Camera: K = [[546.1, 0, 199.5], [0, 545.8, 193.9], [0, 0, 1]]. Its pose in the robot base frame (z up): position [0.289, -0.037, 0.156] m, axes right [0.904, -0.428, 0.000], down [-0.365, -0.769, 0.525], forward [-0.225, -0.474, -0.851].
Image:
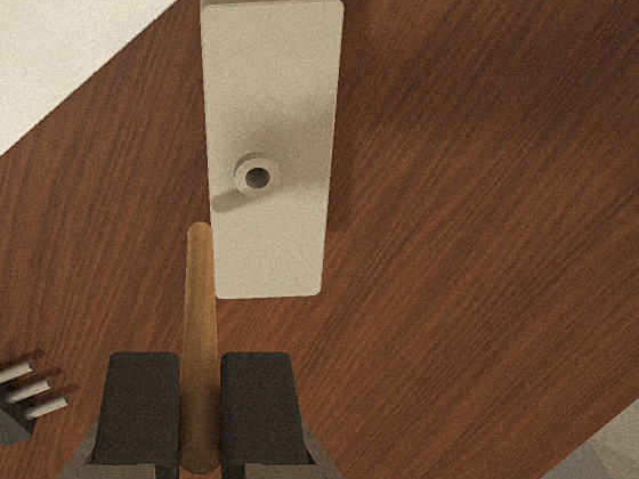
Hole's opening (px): (257, 178)
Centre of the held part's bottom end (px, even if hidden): (200, 231)
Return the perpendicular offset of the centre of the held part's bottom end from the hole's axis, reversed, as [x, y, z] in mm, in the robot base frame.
[17.7, 3.4, 0.0]
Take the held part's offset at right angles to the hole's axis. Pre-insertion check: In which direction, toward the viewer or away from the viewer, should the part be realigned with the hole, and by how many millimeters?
Toward the viewer, 9.2 mm
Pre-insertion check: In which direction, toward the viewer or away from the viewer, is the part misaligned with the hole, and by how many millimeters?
Away from the viewer, 9.2 mm
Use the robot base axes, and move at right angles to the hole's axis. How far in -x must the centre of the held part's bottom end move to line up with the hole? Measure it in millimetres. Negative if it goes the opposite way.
-17.7
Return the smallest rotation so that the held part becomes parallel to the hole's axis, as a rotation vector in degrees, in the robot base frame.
[8, -4, 0]
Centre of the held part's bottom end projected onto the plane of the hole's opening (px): (200, 213)
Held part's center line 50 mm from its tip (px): (200, 366)
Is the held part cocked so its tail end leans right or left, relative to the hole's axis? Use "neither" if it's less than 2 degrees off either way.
neither
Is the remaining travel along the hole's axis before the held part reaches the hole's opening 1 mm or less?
No
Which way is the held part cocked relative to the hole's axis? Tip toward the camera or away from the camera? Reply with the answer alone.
Away
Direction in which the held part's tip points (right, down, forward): [0.00, -0.39, 0.92]
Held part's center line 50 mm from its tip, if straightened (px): (200, 399)
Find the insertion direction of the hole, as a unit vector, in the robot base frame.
[0.00, 0.00, -1.00]
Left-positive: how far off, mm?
15.5 mm
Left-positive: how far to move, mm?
-15.5 mm
